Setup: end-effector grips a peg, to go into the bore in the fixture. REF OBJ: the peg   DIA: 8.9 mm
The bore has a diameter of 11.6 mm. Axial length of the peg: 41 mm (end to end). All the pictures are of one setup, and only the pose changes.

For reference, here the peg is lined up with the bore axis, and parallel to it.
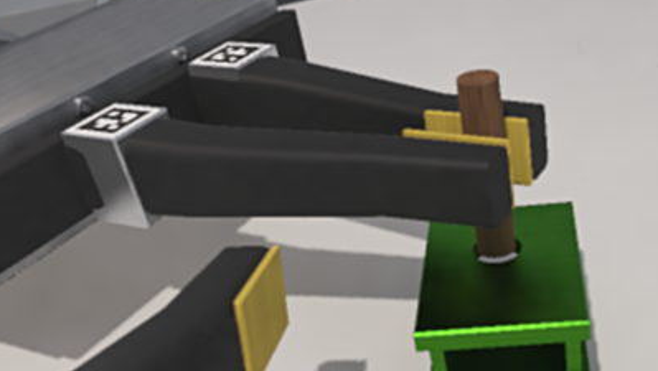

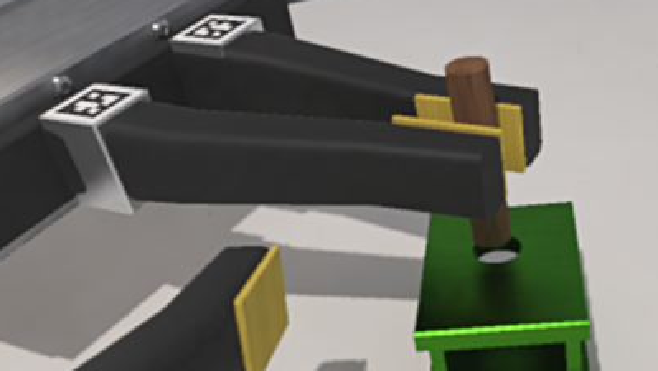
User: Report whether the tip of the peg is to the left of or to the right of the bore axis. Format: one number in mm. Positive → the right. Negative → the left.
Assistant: -0.8
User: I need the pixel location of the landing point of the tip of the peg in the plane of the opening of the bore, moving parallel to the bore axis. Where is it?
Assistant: (494, 252)

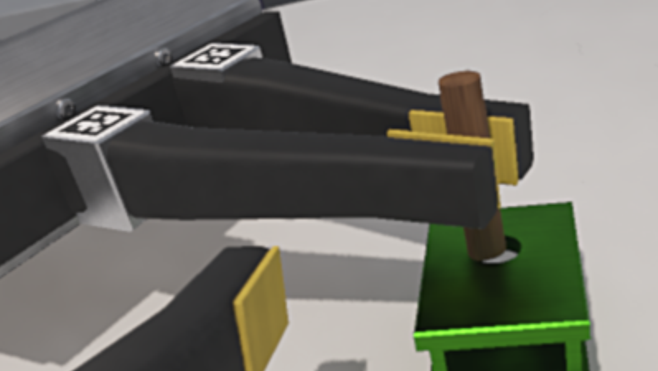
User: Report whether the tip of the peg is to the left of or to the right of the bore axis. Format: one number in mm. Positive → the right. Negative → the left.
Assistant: -2.4
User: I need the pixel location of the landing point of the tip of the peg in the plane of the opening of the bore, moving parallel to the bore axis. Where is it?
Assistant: (487, 251)

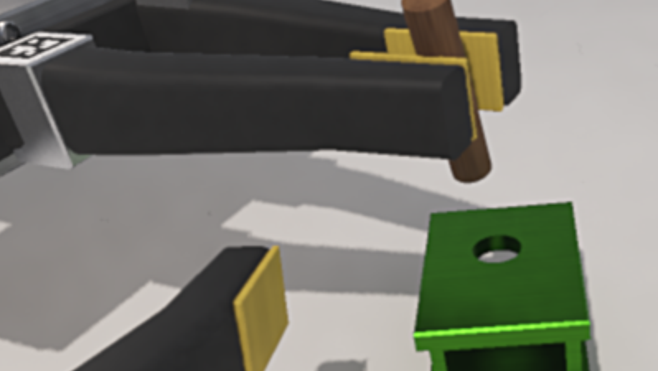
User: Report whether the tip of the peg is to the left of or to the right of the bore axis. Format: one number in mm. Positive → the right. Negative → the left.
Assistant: -3.4
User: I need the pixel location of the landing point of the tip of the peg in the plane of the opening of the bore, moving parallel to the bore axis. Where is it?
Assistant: (482, 255)

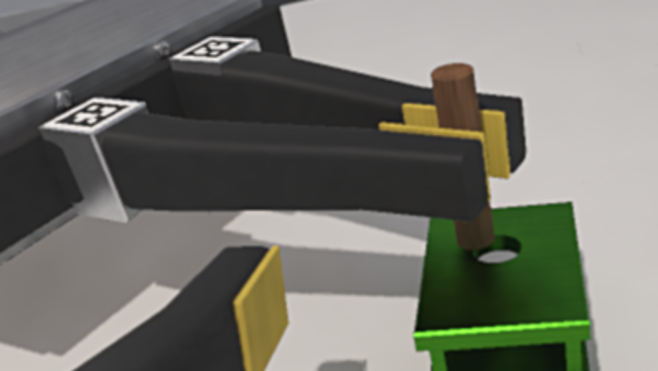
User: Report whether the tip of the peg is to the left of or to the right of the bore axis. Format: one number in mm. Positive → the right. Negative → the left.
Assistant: -4.6
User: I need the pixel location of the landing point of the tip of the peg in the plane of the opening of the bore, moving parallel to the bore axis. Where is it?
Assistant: (476, 244)

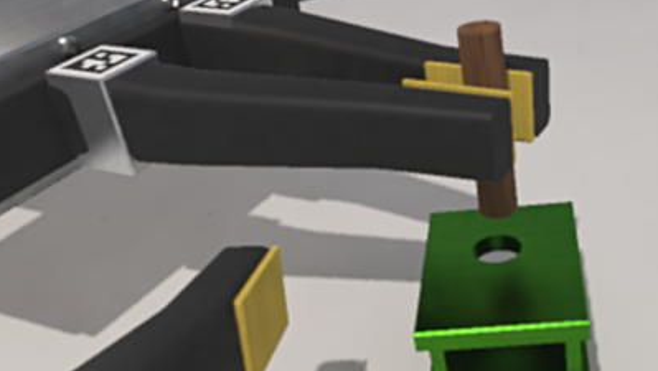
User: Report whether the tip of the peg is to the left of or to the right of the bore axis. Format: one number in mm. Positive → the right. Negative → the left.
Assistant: 1.4
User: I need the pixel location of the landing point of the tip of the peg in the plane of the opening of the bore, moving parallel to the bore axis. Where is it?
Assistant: (502, 245)

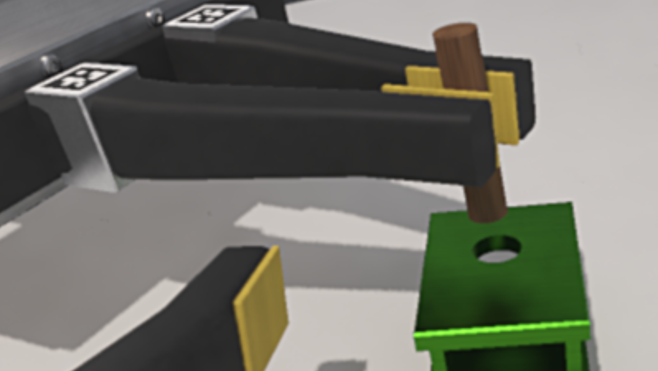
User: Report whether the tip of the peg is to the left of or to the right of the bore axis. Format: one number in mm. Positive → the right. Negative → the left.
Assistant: -1.1
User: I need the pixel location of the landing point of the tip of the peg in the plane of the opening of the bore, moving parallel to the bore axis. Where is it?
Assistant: (493, 255)

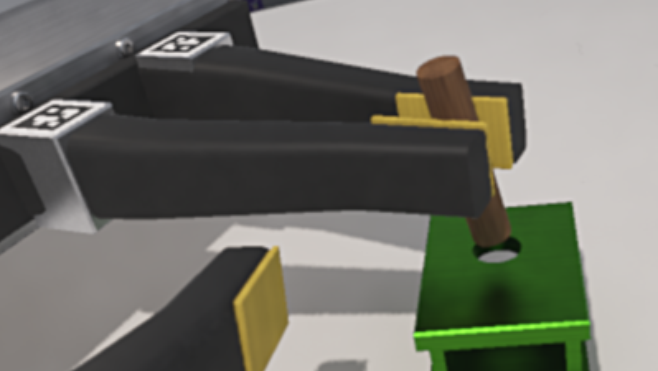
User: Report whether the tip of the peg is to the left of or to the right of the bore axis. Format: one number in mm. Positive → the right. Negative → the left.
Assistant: -0.7
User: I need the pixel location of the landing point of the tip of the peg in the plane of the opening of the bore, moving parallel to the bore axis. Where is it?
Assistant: (495, 260)
